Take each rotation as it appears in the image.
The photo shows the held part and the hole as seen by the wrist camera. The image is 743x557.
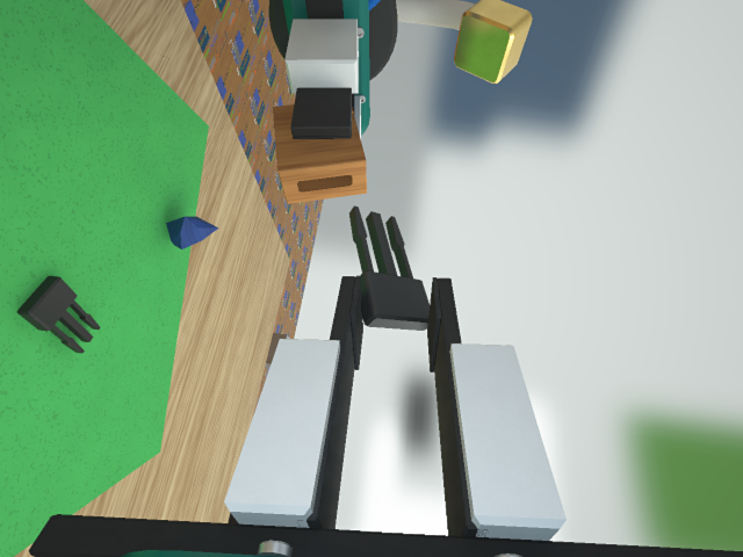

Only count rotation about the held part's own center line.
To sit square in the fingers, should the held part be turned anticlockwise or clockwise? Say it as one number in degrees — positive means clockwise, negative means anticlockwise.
-33.1
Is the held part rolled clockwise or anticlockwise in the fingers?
Clockwise
